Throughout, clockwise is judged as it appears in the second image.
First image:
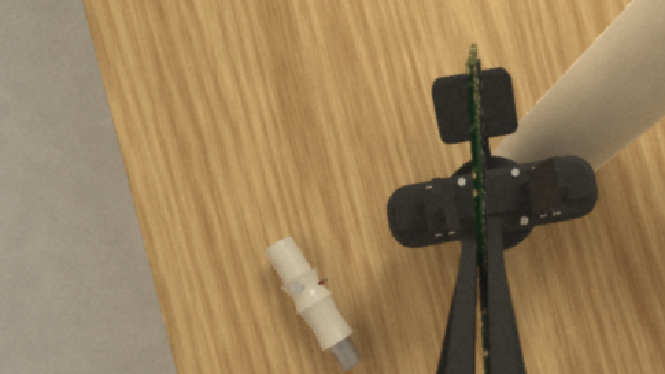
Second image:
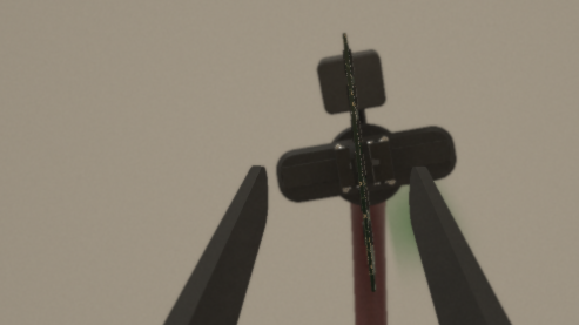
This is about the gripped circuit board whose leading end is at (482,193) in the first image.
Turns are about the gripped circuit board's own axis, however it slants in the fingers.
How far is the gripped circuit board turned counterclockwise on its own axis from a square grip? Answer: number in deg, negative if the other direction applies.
-3.1

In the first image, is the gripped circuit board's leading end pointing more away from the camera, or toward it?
Away
